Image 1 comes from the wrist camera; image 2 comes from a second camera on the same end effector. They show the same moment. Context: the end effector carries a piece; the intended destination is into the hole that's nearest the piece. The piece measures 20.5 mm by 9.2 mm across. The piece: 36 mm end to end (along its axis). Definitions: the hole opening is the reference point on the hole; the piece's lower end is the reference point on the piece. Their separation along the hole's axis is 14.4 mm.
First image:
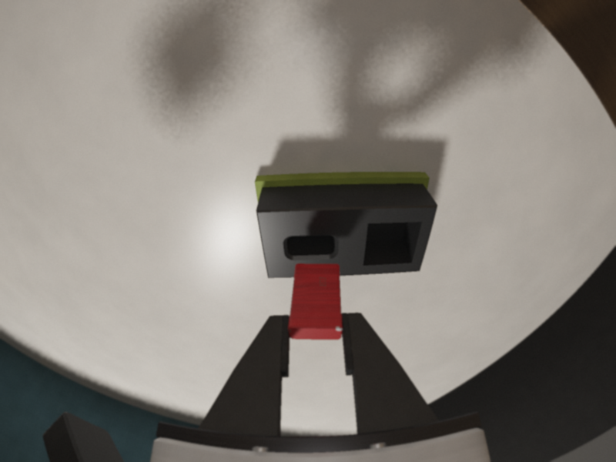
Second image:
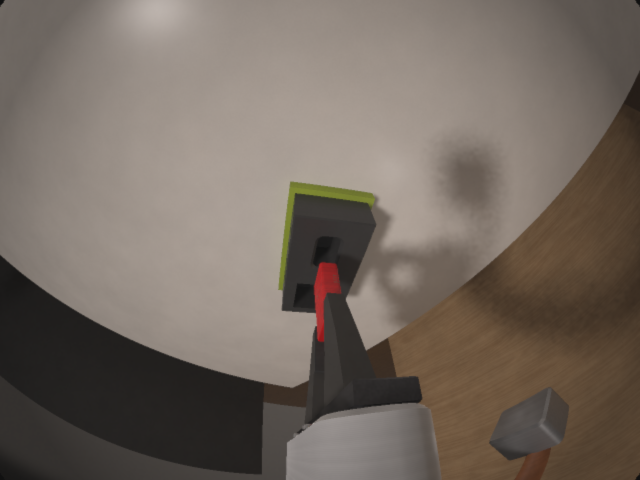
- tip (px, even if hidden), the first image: (317, 269)
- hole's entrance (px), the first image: (311, 247)
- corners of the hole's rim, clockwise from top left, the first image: (285, 238), (335, 236), (334, 256), (288, 258)
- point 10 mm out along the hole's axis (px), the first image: (311, 261)
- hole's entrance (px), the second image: (326, 254)
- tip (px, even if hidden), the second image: (324, 276)
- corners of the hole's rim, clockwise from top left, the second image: (319, 237), (342, 240), (333, 269), (312, 268)
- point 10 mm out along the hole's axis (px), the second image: (327, 267)
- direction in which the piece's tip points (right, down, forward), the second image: [-0.06, -0.60, 0.80]
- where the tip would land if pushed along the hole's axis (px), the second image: (323, 257)
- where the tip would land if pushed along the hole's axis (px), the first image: (316, 249)
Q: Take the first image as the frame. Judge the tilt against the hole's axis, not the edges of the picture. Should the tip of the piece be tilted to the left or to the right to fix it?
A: The tip should be tilted to the left.
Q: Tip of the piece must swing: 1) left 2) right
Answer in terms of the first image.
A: 1
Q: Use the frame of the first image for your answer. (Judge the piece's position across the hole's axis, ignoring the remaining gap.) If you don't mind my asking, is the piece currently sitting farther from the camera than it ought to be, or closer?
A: farther
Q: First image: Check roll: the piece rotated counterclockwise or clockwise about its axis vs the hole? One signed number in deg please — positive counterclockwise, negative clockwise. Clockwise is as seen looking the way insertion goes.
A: 0
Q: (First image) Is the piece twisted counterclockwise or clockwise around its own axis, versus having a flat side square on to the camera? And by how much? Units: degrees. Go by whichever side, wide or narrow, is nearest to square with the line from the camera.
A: counterclockwise, 2 degrees
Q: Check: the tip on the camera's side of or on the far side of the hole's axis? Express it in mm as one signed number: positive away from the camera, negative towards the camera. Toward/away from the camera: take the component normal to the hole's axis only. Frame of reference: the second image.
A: +2.2
